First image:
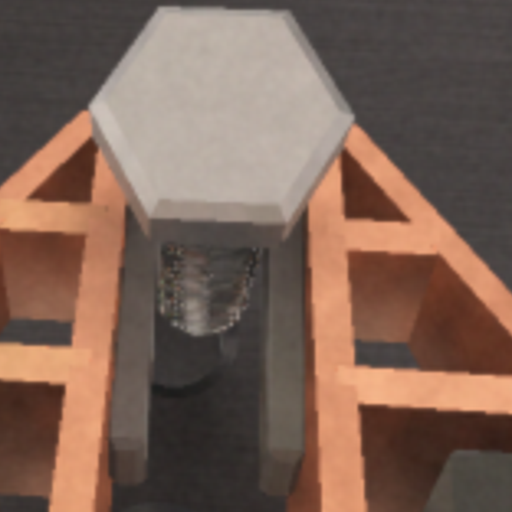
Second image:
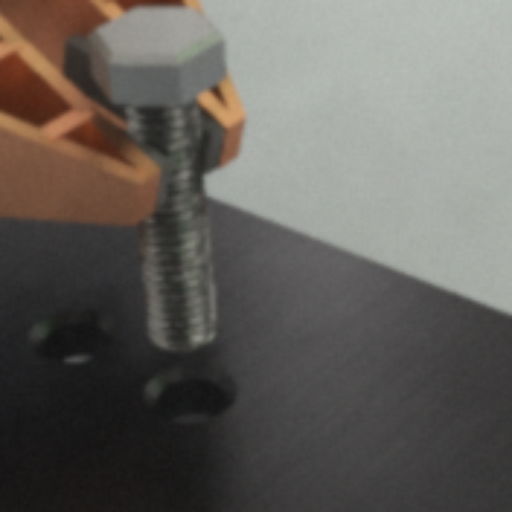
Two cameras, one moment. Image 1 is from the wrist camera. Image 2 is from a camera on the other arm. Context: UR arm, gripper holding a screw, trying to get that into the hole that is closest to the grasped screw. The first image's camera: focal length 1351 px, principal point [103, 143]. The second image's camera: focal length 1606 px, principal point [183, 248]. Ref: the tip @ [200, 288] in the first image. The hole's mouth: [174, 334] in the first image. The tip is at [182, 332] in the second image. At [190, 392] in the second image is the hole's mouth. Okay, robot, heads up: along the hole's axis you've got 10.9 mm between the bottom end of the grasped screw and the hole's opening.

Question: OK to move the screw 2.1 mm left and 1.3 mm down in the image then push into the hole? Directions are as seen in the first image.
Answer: Yes. It's already straight, so go ahead.
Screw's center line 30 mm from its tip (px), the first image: [215, 162]
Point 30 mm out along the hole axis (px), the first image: [178, 235]
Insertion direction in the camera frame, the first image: [0.04, 0.35, 0.93]
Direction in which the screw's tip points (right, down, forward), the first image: [0.04, 0.35, 0.93]
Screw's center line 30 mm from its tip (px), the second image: [161, 105]
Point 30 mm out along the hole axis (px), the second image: [171, 181]
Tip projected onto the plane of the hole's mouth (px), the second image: [189, 405]
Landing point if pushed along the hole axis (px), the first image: [197, 319]

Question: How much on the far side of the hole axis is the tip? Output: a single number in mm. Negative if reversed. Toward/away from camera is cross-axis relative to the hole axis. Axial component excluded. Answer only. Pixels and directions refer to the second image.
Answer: -2.4

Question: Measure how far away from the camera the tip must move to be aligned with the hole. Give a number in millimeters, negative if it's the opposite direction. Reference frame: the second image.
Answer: +2.4
